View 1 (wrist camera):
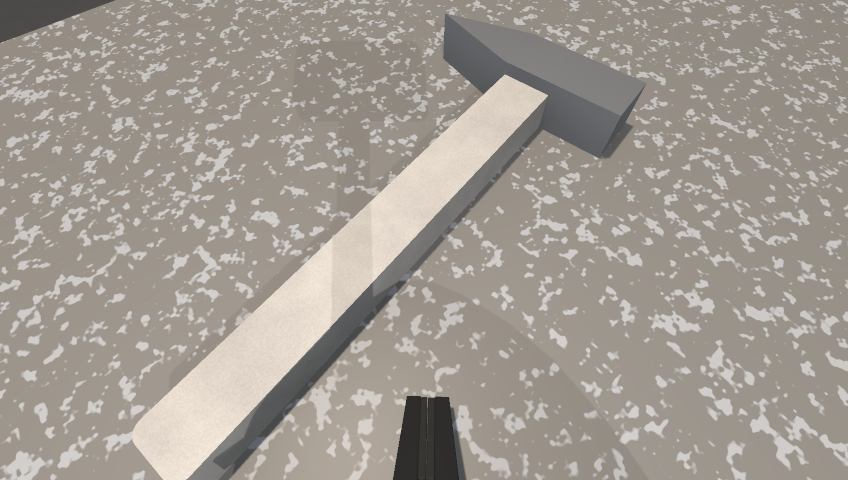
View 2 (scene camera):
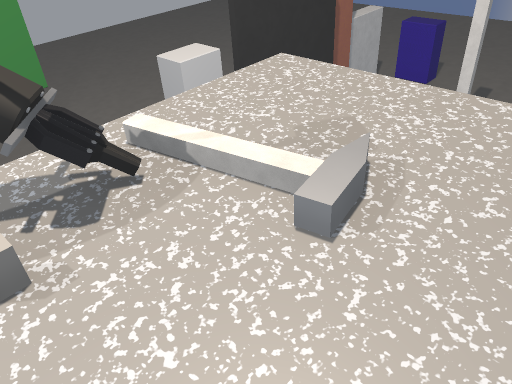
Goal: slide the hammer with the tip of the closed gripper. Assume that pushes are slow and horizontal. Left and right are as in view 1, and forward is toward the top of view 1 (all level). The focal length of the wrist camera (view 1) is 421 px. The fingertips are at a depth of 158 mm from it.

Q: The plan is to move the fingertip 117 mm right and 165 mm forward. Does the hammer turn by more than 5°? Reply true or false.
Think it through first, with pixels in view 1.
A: The push goes from [427, 409] to [629, 103].
In view 1, it goes mostly up.
The center of mass is at [529, 99]. Projected to the push's height, it's at [528, 103].
The push's line passes right of the center of mass.
Pushing up, right of the center of mass, turns it counterclockwise.
Answer: true
